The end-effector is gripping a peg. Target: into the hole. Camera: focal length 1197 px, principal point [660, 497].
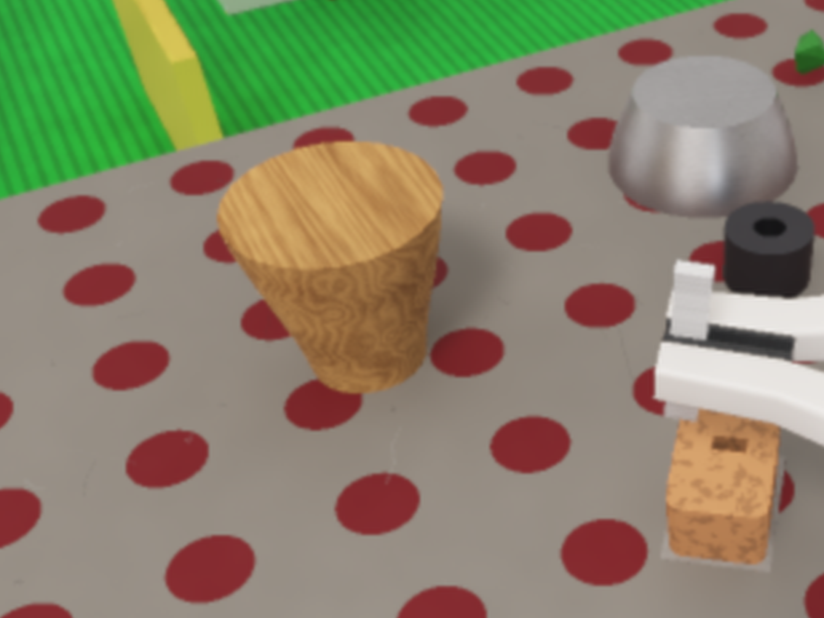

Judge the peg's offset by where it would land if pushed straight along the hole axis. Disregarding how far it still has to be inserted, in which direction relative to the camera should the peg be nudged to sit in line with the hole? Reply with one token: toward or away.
toward
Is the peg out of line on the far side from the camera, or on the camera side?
On the far side from the camera, 1.7 mm.
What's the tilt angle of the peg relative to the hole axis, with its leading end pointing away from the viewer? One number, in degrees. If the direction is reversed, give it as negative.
1
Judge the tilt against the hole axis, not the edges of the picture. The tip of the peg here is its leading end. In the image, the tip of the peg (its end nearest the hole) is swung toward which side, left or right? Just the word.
left
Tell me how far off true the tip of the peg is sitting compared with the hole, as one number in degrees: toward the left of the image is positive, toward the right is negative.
5°
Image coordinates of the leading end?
[681, 413]
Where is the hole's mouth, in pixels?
[729, 444]
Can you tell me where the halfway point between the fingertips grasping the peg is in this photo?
[664, 343]
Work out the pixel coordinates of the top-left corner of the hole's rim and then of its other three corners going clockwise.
[713, 435], [748, 439], [746, 453], [711, 449]
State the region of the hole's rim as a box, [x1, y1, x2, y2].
[711, 435, 748, 453]
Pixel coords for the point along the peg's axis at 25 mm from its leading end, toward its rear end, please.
[686, 356]
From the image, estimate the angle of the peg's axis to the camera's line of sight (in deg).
35
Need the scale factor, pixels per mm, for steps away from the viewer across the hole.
3.1
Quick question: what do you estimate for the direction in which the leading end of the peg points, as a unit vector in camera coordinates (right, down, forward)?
[-0.04, 0.51, 0.86]
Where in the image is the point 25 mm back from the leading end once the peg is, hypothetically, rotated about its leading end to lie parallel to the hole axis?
[678, 355]
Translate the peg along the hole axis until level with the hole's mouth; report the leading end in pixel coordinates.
[682, 440]
